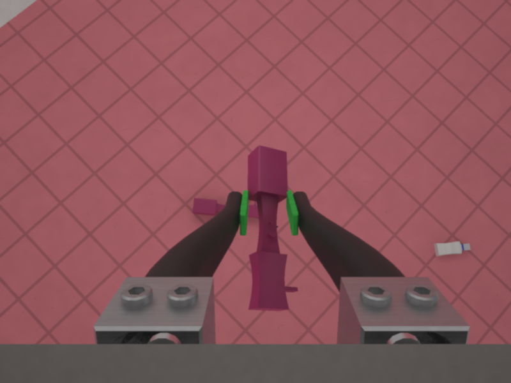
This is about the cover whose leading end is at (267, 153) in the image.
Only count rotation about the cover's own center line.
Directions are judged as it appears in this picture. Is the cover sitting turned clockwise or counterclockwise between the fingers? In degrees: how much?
26.6° clockwise
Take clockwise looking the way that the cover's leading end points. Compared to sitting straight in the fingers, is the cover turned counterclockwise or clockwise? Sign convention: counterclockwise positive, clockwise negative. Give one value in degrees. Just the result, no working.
-26.6
